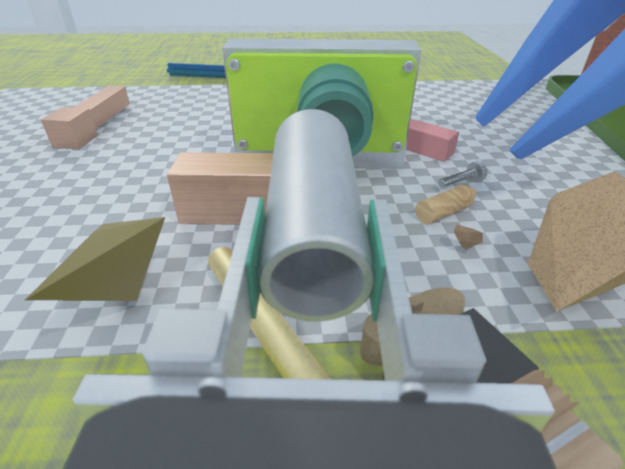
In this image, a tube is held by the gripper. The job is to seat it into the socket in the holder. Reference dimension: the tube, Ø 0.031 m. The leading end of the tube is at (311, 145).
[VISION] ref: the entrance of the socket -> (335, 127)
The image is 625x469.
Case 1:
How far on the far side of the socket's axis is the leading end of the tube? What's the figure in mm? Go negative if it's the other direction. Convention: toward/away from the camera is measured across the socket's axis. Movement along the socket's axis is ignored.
-17.9

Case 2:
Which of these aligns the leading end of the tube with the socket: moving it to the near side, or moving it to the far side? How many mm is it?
Far side, 17.9 mm

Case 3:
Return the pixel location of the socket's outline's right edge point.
(364, 127)

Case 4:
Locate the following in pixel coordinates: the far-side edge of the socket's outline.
(335, 154)

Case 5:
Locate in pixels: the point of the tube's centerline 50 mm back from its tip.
(314, 212)

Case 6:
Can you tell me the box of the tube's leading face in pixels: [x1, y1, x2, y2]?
[275, 109, 348, 177]

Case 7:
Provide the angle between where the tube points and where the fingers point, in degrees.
2°

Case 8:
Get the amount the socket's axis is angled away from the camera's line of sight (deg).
23°

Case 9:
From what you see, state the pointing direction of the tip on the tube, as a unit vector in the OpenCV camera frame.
[-0.02, -0.61, 0.79]

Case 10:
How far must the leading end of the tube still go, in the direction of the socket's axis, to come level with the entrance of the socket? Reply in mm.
60.0 mm

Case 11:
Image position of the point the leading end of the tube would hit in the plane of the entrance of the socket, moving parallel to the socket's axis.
(314, 96)

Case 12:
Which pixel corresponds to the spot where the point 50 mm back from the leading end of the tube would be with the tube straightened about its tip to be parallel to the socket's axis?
(308, 212)

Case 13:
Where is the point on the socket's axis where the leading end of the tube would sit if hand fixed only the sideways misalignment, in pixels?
(338, 182)
